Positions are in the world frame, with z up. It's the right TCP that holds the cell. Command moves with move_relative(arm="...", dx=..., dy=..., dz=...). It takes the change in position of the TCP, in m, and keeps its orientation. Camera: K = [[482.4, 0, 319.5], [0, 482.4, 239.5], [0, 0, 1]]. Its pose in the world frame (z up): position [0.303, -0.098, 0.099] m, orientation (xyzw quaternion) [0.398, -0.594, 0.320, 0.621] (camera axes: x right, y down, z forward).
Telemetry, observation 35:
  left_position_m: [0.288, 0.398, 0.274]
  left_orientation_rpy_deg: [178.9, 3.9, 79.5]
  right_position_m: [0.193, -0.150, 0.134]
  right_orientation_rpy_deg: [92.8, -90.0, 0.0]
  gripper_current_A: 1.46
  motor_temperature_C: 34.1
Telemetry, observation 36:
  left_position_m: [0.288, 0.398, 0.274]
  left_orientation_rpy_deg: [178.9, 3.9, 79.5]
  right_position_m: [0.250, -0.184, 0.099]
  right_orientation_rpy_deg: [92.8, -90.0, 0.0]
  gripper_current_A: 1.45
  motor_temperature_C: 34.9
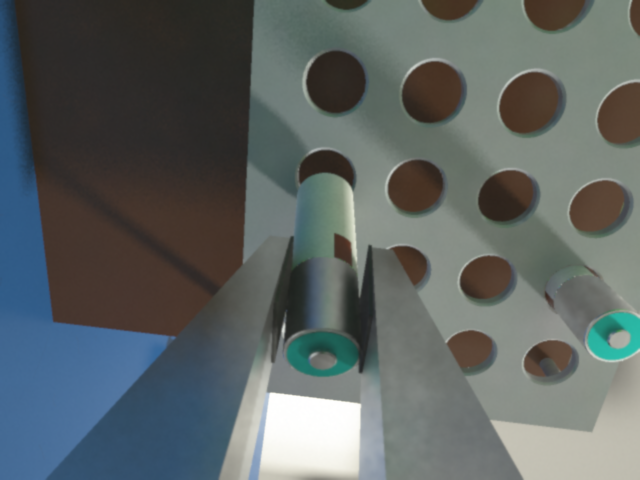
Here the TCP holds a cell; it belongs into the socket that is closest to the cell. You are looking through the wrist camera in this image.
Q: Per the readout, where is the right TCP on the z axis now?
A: 0.099
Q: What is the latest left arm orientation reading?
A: [178.9, 3.9, 79.5]
